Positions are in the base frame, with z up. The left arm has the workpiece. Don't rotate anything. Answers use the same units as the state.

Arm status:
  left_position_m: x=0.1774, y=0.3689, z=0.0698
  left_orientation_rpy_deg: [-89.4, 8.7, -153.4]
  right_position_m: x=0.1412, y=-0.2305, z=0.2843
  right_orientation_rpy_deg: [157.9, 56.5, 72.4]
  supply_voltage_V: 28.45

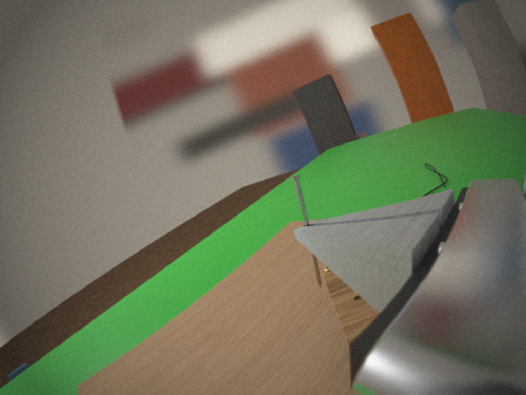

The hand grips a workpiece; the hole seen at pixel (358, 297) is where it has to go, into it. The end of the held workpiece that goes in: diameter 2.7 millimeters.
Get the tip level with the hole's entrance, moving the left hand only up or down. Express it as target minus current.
x=0.0000, y=0.0000, z=-0.0017
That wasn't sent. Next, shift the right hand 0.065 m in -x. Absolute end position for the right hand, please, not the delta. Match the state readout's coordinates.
x=0.0762, y=-0.2305, z=0.2843
